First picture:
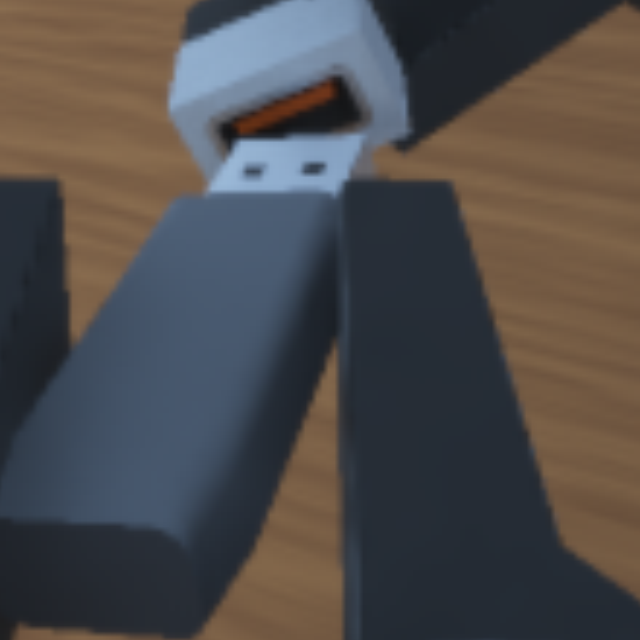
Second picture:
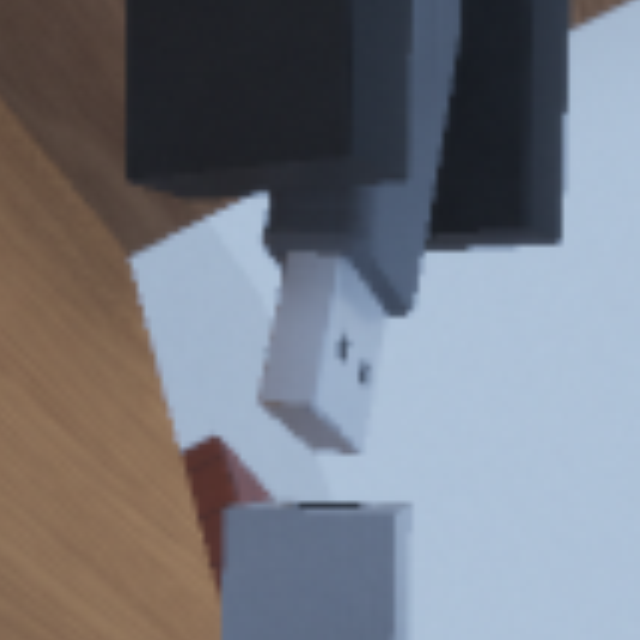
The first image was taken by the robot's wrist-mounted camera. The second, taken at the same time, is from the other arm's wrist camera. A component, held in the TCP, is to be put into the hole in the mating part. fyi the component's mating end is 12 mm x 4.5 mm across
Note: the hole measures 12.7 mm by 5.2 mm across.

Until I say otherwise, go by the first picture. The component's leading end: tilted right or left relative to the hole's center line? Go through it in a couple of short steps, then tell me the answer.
Leading end at (307, 158)
30 mm back along its center line: (183, 394)
If it were straight, that would be at (307, 406)
The difference has a component of 125.1 px left
At about 15.3 px/mm, that's 125.1 / 15.3 = 8.2 mm
Its tail end leans asin(8.2 / 30) = 16° that way, so its leading end points right
So: Right
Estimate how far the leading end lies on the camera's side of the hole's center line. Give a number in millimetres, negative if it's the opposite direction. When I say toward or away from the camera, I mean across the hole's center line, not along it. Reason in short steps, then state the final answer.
The first picture: leading end at (307, 158), hole at (289, 122)
The second picture: leading end at (312, 431), hole at (327, 505)
Let g be the gap along the axis, d the offset away from the first picture's camera, and s the offset to the right in the first picture
s ≈ 1.6 mm
In the first picture it looks 3.1 mm out along the axis: 0.5 g + 0.87 d - 0.01 s = 3.1
In the second picture it looks 5.5 mm out along the axis: 1.0 g + 0.02 d - 0.03 s = 5.5
Solving: g = 5.5 mm, d = 0.4 mm
So: -0.4
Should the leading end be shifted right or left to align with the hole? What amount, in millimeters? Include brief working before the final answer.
Leading end at (307, 158), hole at (289, 122)
Gap along the axis ≈ 5.5 mm
Pushed straight in, it lands at (307, 126)
Its miss has a component of 17.7 px right
Scale that way ≈ 10.98 px/mm
Offset = 17.7 / 10.98 = 1.6 mm
So: 1.6 mm left
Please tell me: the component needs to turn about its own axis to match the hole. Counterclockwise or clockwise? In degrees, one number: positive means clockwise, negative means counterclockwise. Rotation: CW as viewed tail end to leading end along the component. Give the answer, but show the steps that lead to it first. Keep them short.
Across its leading end, its midline runs from (243, 161) to (373, 156)
Matched to the hole, that would run from (248, 175) to (368, 141)
So it's rolled about 13° clockwise
So: -13
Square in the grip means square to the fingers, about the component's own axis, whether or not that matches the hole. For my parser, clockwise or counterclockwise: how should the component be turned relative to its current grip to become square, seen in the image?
clockwise
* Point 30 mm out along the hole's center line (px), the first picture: (284, 343)
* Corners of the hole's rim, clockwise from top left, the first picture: (214, 125), (341, 71), (365, 118), (239, 170)
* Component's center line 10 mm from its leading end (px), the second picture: (335, 306)
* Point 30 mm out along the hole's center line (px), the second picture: (338, 111)
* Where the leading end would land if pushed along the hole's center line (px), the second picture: (310, 505)
